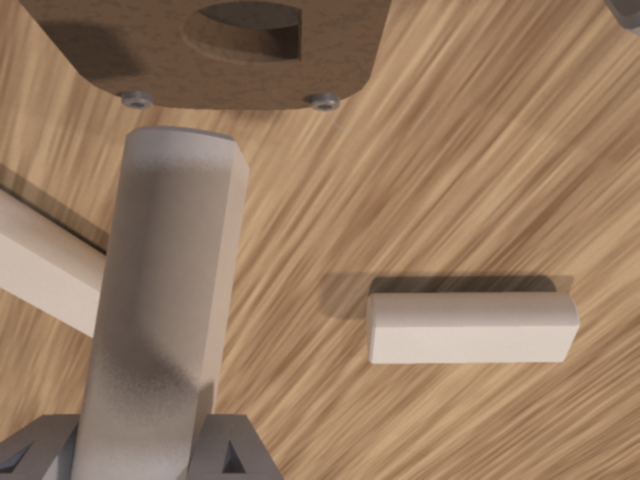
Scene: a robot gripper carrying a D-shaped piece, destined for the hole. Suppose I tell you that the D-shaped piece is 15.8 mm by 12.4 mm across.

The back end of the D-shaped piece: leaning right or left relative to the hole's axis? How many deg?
7.2 degrees left
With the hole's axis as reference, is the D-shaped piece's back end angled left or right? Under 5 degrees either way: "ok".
left
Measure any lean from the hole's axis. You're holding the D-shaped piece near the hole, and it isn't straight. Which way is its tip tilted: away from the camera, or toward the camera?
toward
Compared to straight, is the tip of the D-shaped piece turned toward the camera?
Yes
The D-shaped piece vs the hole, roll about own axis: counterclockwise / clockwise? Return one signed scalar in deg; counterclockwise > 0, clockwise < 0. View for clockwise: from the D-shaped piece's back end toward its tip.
1.9
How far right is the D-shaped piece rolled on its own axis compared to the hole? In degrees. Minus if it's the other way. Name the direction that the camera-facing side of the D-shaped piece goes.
-1.9
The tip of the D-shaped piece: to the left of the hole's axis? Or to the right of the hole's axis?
left
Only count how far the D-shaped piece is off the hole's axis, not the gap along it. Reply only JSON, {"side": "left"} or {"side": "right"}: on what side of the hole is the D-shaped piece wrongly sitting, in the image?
{"side": "left"}
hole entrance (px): (256, 37)
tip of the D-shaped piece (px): (202, 145)
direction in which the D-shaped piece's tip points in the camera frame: [0.13, -0.99, 0.10]
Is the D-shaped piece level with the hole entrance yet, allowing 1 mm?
no
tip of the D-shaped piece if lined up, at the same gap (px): (255, 147)
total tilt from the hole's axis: 7.9 degrees
